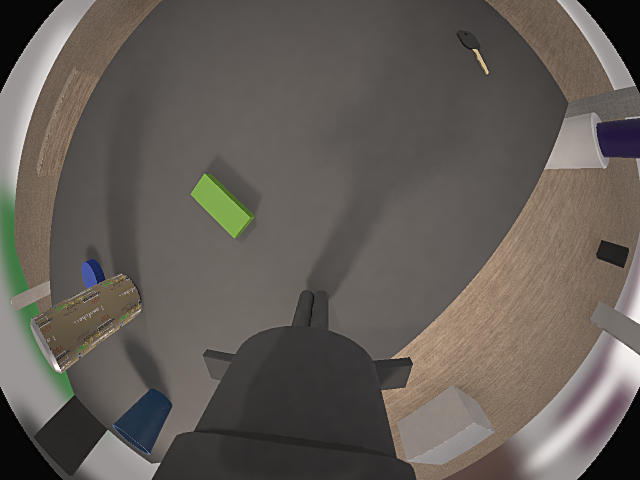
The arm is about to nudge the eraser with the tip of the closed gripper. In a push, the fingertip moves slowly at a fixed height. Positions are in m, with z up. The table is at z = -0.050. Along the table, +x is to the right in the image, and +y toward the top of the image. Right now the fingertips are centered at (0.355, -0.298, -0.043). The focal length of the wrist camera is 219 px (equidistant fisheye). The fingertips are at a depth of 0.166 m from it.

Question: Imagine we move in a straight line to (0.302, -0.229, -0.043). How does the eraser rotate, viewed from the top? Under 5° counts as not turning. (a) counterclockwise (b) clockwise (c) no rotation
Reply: a

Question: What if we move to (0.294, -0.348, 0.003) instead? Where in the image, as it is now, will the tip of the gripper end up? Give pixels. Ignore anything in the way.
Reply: (231, 379)
